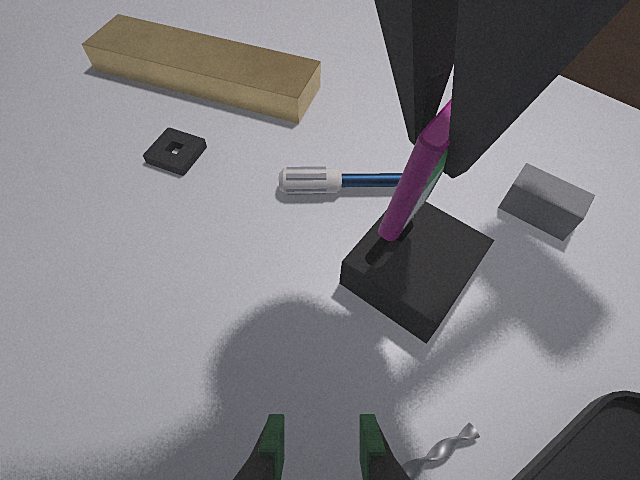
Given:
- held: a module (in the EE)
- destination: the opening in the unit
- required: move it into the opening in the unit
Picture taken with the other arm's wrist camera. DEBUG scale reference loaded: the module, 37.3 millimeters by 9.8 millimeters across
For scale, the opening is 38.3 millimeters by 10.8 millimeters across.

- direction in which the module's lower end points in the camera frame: [-0.09, 0.48, 0.87]
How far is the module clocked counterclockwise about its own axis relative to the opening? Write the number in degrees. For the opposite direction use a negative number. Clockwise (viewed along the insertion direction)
1
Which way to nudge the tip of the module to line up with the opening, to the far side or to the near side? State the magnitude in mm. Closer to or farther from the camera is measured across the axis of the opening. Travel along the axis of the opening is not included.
1 mm to the far side
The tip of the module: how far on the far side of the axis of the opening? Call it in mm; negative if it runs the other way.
-1
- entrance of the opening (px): (389, 241)
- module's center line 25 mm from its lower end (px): (419, 182)
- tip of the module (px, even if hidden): (403, 213)
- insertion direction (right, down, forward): [-0.02, 0.55, 0.84]
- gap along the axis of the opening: 27 mm
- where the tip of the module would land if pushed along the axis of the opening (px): (394, 243)
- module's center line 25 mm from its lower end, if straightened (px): (414, 179)
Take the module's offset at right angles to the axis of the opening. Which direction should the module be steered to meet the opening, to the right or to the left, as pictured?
It should be steered to the left.
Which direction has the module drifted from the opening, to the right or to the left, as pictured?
It has drifted to the right.
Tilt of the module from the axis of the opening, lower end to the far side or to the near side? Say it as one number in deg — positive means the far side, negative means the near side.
3
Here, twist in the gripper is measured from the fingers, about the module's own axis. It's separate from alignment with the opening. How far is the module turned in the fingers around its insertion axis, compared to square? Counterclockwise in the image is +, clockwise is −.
23°
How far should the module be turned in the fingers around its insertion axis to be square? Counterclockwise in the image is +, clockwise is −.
-23°
